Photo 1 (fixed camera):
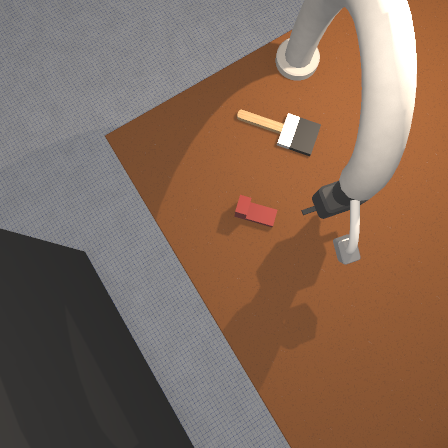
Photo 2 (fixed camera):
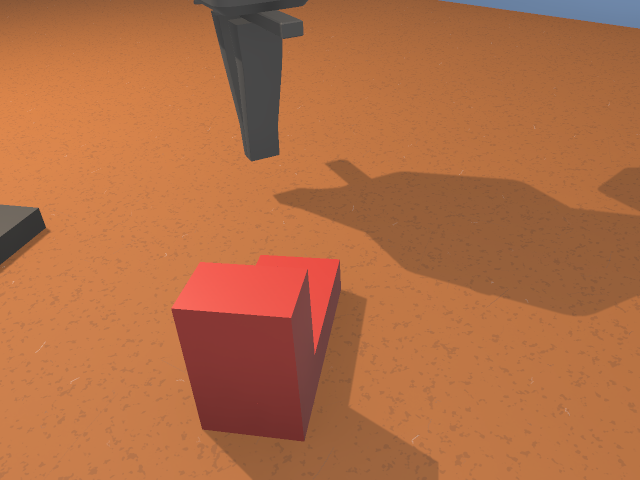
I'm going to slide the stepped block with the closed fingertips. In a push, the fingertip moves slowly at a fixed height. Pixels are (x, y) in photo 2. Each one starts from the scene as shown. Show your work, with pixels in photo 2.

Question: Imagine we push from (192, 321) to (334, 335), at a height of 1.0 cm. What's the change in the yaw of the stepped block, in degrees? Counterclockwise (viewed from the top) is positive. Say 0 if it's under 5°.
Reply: Center of mass: (268, 334)
Looking along the push, its line passes 1.1 cm left of the center of mass.
Pushing on the left turns it clockwise.
Answer: -55

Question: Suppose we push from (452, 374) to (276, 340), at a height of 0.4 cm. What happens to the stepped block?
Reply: Center of mass: (268, 334)
Looking along the push, its line passes 1.1 cm right of the center of mass.
Pushing on the right turns it counterclockwise.
Answer: It slides, and turns counterclockwise by about 35° (seen from above).

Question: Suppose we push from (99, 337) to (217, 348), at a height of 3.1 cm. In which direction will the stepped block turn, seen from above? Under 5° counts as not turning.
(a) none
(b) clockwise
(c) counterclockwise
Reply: Center of mass: (268, 334)
Looking along the push, its line passes 2.2 cm right of the center of mass.
Pushing on the right turns it counterclockwise.
Answer: c

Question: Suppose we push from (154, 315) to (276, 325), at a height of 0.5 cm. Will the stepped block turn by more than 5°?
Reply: Center of mass: (268, 334)
Looking along the push, its line passes 1.8 cm left of the center of mass.
Pushing on the left turns it clockwise.
Answer: Yes

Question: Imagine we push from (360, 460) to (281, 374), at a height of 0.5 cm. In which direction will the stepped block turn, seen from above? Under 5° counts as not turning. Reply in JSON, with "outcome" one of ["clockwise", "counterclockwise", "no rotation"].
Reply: Center of mass: (268, 334)
Looking along the push, its line passes 0.1 cm left of the center of mass.
The fingertip meets that side 44° from head-on, so it slides along it, and the force ends up left of the center of mass.
That turns it clockwise.
Answer: {"outcome": "clockwise"}

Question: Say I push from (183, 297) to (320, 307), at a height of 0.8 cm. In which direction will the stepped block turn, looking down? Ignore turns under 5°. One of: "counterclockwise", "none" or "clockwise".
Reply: Center of mass: (268, 334)
Looking along the push, its line passes 2.7 cm left of the center of mass.
Pushing on the left turns it clockwise.
Answer: clockwise
